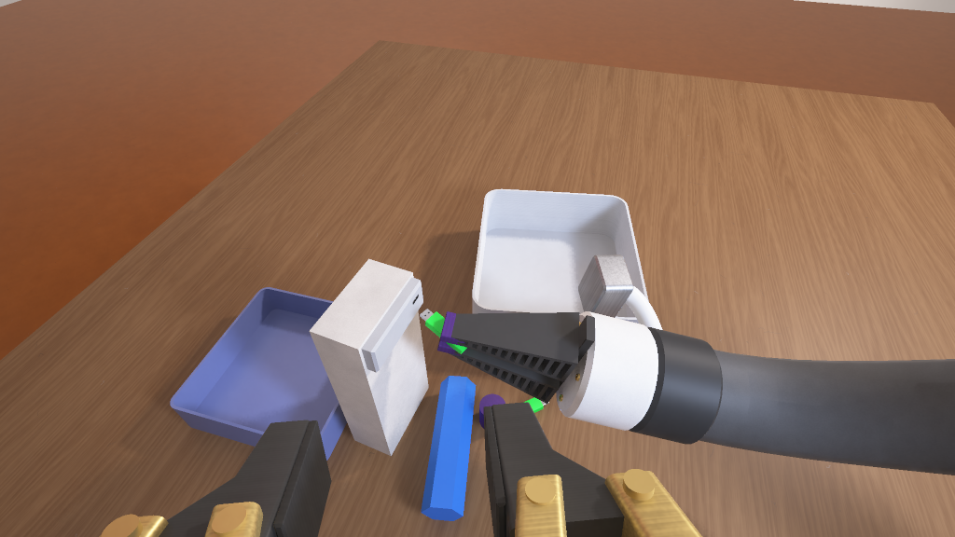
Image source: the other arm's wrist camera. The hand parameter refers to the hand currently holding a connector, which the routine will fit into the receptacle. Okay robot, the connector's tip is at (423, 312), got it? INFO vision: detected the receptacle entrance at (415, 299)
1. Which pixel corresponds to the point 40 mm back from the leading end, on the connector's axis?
(466, 347)

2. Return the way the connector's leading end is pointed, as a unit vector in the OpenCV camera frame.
[-0.76, -0.58, 0.28]

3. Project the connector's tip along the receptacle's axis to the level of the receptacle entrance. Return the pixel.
(413, 309)

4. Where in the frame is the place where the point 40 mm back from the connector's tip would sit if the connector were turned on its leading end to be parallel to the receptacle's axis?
(475, 329)

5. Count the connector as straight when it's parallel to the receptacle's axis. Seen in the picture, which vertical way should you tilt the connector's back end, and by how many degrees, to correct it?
Up, 20°

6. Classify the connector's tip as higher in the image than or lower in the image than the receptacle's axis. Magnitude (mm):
Lower, 7 mm

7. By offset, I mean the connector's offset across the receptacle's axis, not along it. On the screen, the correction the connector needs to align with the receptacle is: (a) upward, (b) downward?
(a) upward

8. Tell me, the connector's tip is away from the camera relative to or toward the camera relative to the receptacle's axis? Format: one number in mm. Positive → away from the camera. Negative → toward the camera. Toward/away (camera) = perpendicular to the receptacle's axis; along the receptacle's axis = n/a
3

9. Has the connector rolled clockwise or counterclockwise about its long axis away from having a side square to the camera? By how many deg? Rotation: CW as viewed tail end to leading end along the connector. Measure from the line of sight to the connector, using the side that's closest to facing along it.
Hard to tell from this view: probably between 33° clockwise and 6° counterclockwise. I'd look again from closer, or from another side.

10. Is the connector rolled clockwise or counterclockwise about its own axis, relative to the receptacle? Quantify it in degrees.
Can't tell exactly from this view: somewhere between 21° clockwise and 19° counterclockwise. A closer look or another angle would help.

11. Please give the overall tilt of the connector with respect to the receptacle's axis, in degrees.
20°
